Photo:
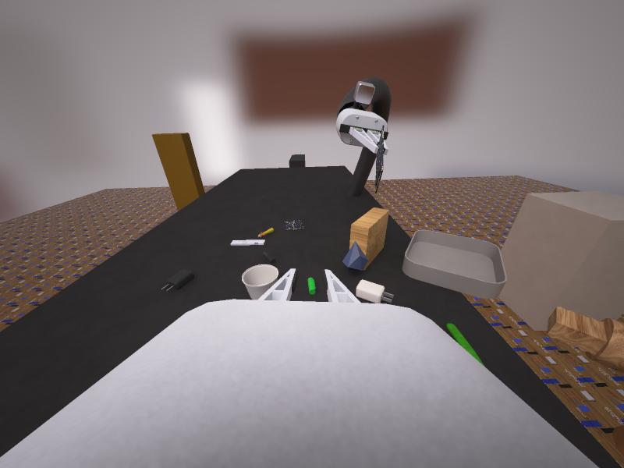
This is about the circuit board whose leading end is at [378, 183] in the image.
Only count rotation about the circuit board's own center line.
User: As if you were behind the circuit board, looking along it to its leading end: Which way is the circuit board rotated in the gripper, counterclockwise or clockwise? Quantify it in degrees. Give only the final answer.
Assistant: Clockwise, 16 deg

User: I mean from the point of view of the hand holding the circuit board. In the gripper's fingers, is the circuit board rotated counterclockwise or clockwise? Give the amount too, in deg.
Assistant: Clockwise, 16 deg
